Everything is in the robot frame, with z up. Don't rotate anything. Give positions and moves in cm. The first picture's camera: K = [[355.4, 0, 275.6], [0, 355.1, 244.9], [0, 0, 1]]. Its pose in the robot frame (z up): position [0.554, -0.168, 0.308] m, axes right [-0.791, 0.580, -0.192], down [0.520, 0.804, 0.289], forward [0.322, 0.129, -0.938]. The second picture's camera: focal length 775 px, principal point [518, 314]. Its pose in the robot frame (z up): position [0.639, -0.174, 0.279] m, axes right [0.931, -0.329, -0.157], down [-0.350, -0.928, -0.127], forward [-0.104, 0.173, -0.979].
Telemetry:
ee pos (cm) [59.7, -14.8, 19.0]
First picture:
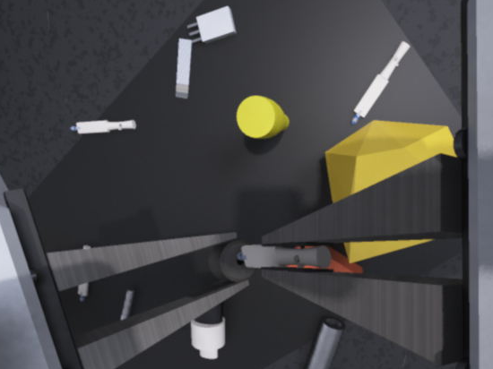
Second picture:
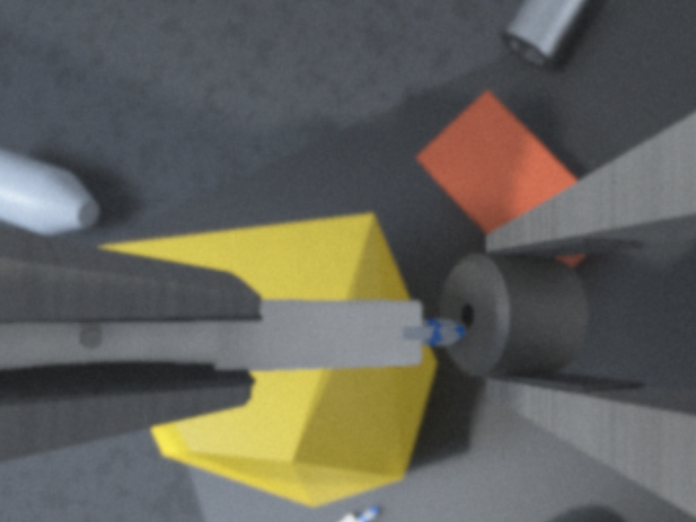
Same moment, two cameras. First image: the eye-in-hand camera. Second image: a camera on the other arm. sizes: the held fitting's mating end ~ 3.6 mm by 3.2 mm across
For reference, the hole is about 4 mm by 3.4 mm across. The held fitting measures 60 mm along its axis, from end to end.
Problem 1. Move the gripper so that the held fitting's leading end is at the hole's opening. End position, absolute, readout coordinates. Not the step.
[59.8, -14.6, 18.9]
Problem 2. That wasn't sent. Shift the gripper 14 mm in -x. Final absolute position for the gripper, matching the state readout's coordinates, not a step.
[58.3, -14.8, 19.0]
